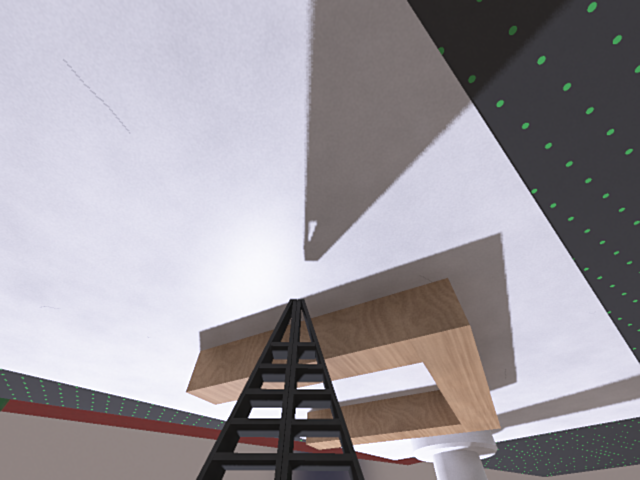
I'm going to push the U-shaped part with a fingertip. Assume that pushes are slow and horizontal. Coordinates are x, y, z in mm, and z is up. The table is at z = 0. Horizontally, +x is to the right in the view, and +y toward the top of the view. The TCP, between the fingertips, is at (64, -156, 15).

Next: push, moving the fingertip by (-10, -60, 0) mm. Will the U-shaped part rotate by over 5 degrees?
Yes.

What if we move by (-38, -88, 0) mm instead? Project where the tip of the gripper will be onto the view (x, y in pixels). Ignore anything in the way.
(247, 382)

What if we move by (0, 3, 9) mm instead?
(295, 317)

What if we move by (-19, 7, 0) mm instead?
(252, 294)
